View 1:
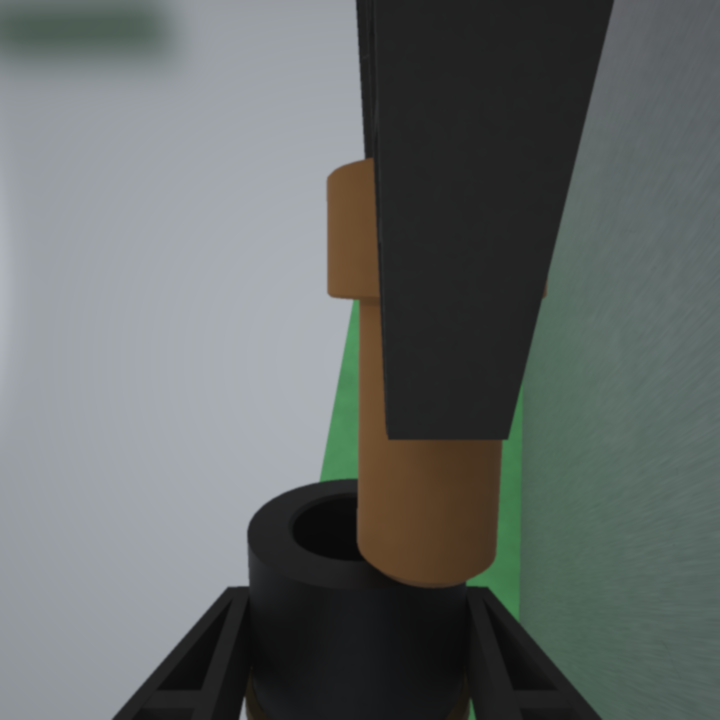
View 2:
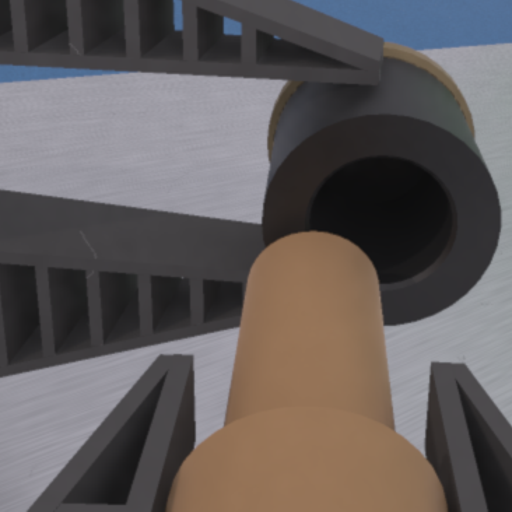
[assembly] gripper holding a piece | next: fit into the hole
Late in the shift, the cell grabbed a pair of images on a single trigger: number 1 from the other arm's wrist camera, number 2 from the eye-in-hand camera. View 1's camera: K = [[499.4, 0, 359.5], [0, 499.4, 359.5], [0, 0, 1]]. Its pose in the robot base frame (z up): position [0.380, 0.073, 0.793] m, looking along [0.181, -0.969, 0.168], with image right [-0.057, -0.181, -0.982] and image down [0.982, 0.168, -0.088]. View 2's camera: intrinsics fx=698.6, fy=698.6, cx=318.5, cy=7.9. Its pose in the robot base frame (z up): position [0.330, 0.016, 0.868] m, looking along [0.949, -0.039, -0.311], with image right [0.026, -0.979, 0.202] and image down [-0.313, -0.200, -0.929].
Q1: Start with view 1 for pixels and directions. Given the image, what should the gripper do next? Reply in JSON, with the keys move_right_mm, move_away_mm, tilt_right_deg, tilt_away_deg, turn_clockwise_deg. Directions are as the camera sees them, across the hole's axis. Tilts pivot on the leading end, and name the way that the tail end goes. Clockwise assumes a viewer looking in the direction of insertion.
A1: {"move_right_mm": -10.8, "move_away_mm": 9.5, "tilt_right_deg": 0, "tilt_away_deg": 0, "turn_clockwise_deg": 0}
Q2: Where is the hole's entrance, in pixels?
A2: [357, 522]
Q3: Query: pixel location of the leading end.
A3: [425, 554]
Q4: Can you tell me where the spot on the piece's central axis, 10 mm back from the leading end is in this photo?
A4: [427, 491]
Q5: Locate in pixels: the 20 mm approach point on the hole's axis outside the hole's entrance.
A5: [357, 407]
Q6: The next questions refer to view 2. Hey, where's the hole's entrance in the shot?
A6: [381, 224]
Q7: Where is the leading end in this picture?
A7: [313, 281]
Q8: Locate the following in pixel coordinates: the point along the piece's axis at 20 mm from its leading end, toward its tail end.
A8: [310, 380]
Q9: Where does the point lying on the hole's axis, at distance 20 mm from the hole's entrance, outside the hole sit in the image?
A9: [392, 313]
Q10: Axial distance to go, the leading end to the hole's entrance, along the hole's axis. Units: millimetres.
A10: 0.2 mm
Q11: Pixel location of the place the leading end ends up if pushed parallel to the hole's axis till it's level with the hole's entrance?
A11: [313, 280]
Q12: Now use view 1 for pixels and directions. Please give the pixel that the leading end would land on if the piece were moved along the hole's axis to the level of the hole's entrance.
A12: [425, 555]
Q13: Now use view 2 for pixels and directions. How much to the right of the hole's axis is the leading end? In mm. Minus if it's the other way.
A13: -10.9
